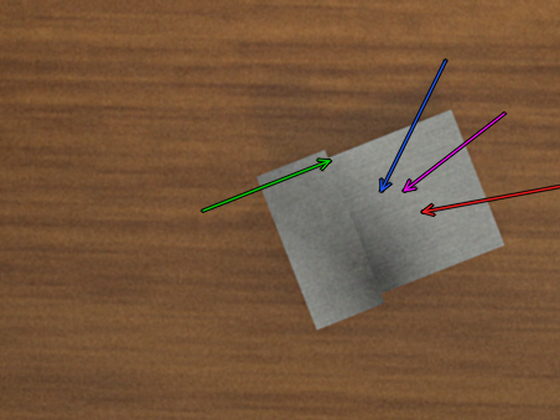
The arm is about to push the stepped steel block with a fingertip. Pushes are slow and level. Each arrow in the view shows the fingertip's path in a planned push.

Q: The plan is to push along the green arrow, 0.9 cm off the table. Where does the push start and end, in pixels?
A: From (202, 210) to (329, 161)

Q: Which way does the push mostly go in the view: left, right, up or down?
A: right

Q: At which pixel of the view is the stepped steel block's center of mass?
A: (365, 221)

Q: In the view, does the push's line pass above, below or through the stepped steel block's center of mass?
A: Above it

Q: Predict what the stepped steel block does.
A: It slides, and turns clockwise by about 35° (seen from above).
